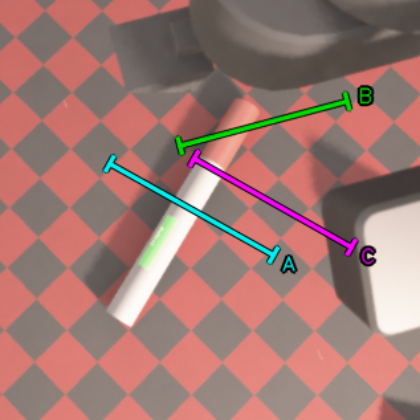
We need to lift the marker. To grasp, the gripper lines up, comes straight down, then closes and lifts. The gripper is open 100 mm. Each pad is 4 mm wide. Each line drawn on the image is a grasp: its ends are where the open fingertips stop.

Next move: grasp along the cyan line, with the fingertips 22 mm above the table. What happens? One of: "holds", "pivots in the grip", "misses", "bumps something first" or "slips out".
misses
